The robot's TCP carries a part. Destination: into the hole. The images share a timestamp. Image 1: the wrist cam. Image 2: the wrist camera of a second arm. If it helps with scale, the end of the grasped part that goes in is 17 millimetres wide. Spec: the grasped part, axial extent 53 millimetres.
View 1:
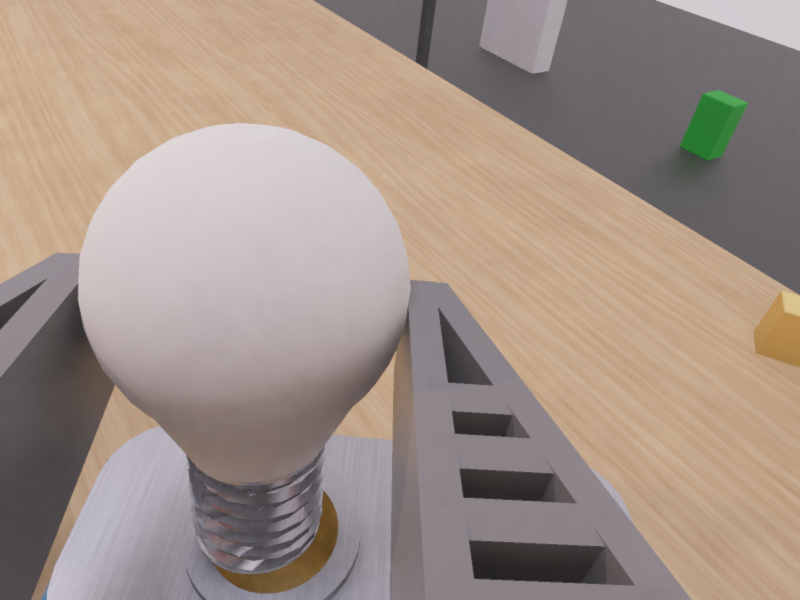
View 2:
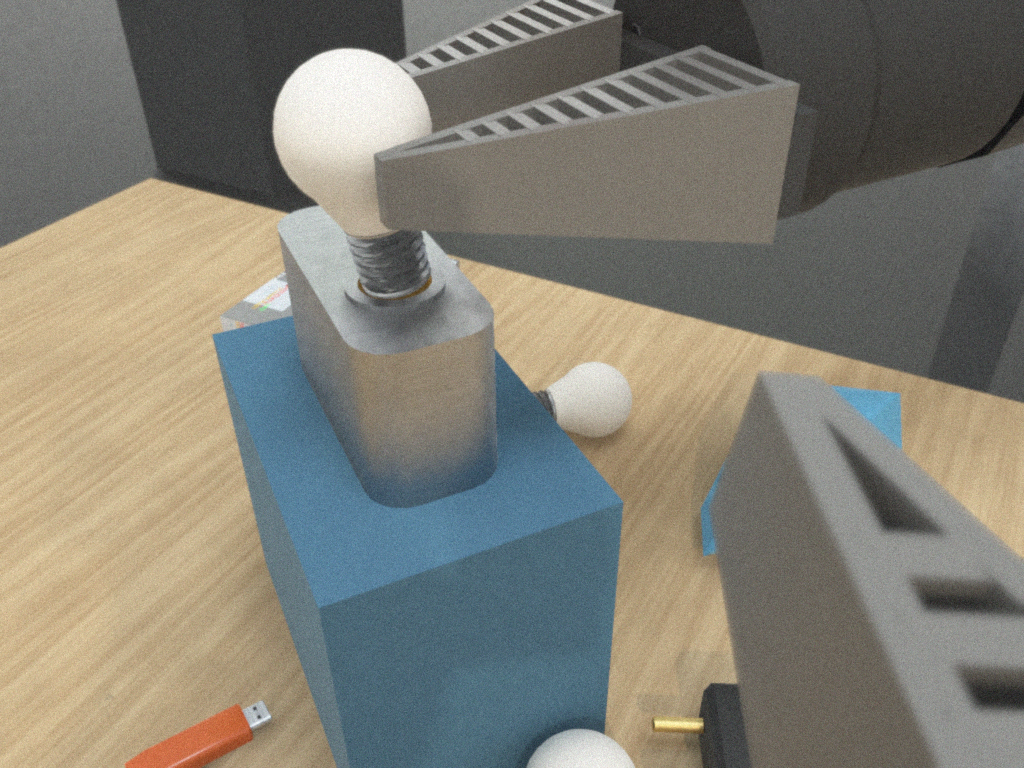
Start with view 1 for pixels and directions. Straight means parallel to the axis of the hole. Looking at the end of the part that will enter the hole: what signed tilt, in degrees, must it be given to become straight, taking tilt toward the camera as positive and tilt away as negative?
-10°
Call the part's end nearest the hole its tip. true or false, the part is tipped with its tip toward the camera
true
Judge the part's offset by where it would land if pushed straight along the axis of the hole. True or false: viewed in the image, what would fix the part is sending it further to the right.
True
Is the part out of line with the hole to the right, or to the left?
left
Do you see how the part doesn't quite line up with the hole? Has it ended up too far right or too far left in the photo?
It's ended up too far left.
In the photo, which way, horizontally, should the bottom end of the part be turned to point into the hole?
Right
